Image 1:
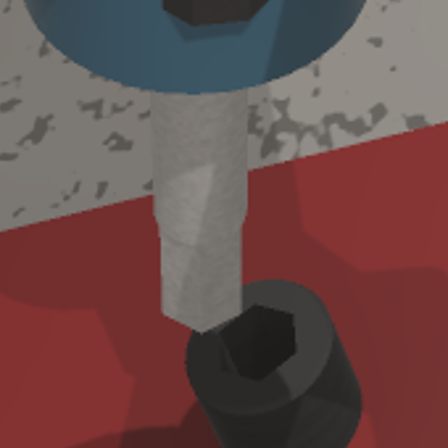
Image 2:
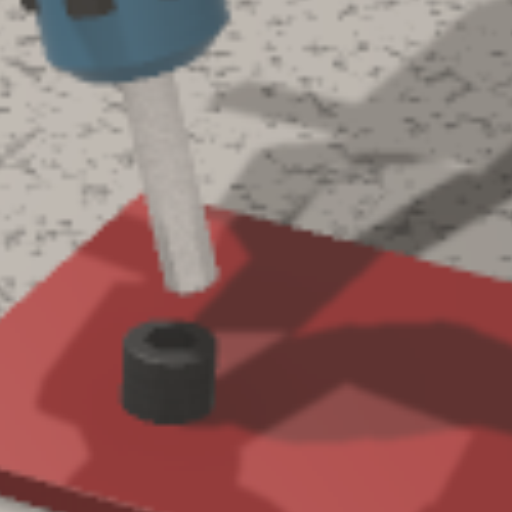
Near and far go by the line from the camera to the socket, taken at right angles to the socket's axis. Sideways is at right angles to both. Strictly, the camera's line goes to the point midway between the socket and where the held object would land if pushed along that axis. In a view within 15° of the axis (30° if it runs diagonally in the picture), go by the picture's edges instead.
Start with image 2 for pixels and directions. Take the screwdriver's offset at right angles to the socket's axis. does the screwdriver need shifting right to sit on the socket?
no
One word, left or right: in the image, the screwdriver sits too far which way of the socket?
right
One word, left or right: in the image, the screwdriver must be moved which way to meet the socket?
left
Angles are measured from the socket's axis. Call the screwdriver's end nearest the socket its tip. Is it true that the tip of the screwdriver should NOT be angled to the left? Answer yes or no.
no
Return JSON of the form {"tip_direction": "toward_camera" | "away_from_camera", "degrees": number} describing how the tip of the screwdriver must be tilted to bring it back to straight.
{"tip_direction": "away_from_camera", "degrees": 7}
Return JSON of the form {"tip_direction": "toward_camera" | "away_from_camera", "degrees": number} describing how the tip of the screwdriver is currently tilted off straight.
{"tip_direction": "toward_camera", "degrees": 7}
